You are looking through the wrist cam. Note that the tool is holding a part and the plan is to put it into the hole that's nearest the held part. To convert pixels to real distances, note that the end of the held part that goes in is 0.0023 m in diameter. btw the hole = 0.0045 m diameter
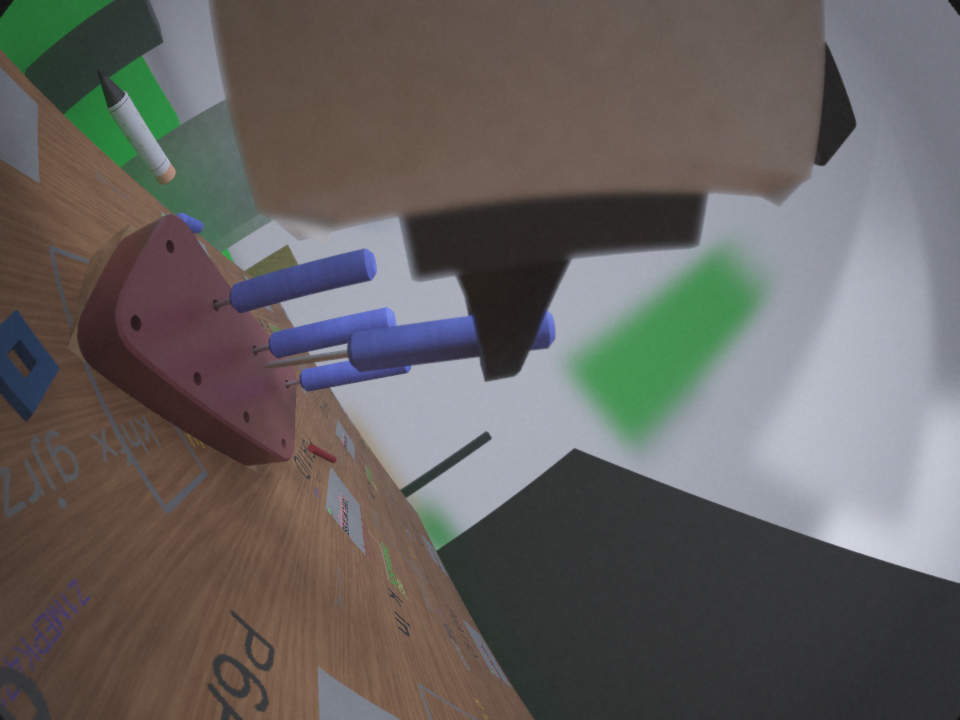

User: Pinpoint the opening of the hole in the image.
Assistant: (197, 378)
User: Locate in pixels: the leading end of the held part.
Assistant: (262, 366)
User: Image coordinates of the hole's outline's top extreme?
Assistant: (196, 371)
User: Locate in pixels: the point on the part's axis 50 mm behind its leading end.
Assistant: (421, 343)
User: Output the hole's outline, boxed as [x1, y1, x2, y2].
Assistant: [193, 371, 201, 385]
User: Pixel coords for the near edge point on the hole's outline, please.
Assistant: (193, 379)
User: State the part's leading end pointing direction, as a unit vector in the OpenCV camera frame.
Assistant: [-0.99, 0.12, 0.01]
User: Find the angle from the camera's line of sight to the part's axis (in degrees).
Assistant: 56°
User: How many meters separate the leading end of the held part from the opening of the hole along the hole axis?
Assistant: 0.0272 m
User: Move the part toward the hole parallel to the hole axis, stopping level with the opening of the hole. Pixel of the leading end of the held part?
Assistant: (198, 381)
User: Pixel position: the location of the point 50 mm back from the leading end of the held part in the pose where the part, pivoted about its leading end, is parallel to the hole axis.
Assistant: (422, 334)
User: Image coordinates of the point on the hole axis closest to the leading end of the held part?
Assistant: (262, 363)
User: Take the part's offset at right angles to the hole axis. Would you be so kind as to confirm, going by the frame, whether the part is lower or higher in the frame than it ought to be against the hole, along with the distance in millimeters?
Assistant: Lower, 1.0 mm
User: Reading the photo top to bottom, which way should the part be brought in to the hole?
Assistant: Toward the top
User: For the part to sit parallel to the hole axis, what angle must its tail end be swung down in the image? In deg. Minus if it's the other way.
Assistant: -3
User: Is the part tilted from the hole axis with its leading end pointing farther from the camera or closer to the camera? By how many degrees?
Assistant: Farther, 4°
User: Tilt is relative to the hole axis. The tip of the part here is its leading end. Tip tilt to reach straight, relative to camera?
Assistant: 4° toward the camera.
